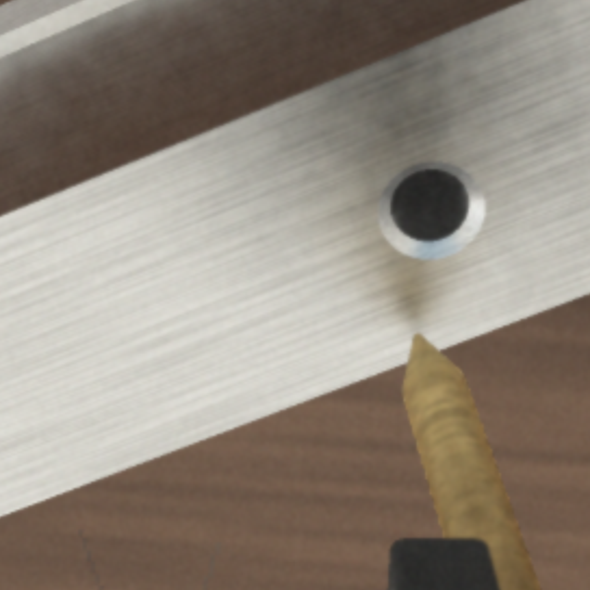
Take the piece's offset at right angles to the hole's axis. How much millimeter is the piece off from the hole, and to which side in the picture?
3.3 mm to the left
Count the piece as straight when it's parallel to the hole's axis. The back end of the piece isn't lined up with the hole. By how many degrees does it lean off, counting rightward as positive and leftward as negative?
+3°
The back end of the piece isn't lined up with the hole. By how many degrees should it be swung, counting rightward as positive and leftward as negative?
-3°
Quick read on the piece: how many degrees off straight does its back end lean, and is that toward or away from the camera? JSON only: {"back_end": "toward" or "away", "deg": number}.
{"back_end": "away", "deg": 5}
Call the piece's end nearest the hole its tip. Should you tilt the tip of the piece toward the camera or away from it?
away
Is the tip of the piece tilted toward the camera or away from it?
toward
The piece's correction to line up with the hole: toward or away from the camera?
Toward
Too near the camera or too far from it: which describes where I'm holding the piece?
Too far from it.
